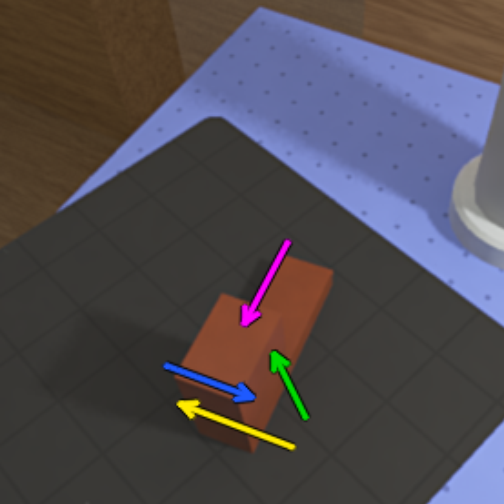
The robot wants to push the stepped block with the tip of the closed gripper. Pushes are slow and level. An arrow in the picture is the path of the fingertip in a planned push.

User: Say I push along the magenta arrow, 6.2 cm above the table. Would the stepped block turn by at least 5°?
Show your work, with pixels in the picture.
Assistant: The push goes from (287, 242) to (244, 323).
In the picture, it goes mostly down.
The center of mass is at (250, 360). Projected to the push's height, it's at (243, 326).
The push's line passes through the center of mass.
Pushing down, through the center of mass, slides it with almost no turn.
Answer: No.
